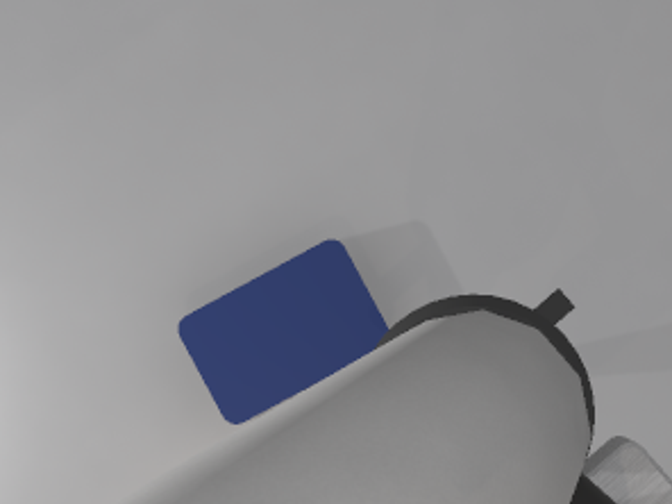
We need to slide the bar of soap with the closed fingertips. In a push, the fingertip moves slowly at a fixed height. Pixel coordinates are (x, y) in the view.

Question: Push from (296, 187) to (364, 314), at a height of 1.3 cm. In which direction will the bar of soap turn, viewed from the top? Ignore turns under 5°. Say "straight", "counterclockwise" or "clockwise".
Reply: clockwise
